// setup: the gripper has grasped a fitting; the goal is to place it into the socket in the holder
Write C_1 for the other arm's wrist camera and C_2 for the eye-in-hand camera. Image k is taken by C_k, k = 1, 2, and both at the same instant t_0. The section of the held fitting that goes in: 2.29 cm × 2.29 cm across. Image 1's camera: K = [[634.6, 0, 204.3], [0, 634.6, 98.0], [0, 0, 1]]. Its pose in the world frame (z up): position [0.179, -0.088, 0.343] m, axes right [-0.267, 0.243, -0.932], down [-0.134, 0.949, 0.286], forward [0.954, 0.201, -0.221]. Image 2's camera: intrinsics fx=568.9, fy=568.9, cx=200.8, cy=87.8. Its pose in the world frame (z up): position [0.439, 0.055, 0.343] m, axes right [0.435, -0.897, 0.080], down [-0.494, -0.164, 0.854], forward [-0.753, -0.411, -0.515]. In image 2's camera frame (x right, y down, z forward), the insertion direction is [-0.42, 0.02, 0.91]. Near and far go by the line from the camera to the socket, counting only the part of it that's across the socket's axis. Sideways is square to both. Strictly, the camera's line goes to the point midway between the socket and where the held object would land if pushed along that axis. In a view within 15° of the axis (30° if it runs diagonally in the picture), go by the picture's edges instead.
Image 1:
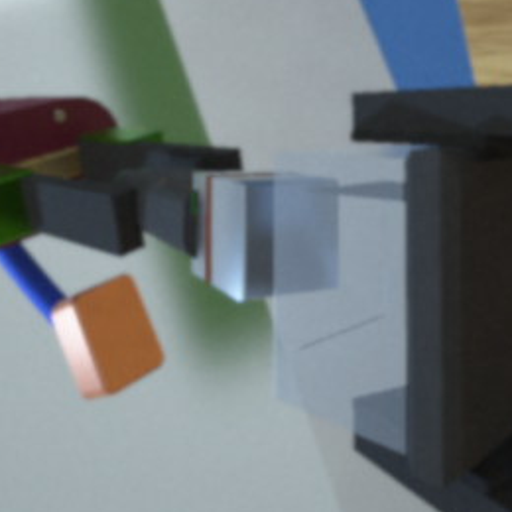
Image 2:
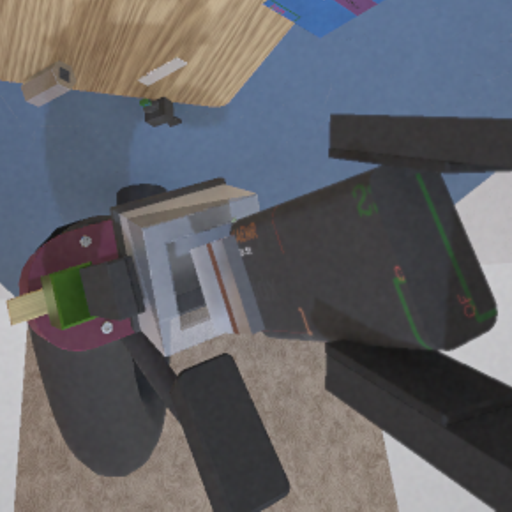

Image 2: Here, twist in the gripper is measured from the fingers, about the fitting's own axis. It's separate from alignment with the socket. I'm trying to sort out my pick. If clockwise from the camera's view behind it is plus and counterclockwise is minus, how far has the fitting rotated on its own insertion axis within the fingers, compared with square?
-13.6°

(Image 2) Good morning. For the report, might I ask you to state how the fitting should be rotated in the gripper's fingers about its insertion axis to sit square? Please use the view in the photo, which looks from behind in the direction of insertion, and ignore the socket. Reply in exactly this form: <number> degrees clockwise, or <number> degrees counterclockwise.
13.6 degrees clockwise

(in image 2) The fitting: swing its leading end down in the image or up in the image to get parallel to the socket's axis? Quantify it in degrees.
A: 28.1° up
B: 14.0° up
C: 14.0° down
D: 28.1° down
B

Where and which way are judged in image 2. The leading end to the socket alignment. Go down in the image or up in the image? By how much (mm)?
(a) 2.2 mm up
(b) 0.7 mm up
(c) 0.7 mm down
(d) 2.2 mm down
d

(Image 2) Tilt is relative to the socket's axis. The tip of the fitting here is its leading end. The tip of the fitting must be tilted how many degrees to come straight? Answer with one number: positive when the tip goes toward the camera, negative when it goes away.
+13.9°

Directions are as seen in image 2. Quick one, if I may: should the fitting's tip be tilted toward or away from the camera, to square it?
Toward
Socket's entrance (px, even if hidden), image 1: (343, 256)
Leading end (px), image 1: (293, 238)
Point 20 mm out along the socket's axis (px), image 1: (261, 240)
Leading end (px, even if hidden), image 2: (235, 277)
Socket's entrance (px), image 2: (213, 272)
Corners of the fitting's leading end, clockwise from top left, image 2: (190, 251), (255, 229), (280, 302), (214, 329)
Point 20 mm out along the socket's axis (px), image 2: (245, 292)
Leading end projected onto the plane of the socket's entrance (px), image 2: (215, 265)
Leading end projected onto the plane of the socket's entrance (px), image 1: (349, 248)

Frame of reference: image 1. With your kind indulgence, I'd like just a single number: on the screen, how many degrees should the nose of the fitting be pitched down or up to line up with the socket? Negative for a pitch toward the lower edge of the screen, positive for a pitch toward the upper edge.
+4.7°

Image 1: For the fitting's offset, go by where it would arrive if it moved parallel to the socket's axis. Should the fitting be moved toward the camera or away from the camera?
toward the camera

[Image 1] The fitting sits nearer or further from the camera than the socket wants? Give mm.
Further, 1.6 mm.
